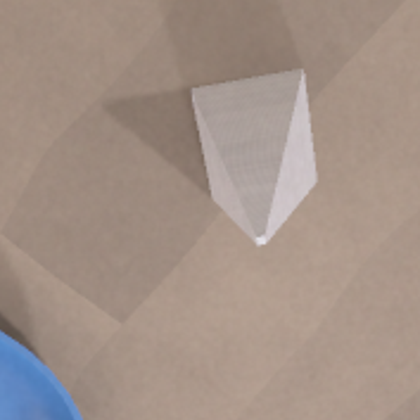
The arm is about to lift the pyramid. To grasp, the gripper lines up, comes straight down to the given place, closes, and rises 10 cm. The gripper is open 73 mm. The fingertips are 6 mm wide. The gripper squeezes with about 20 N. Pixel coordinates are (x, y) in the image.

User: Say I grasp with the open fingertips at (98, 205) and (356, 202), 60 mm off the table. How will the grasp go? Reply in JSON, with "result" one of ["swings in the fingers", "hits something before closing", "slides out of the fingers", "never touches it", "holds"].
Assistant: {"result": "holds"}
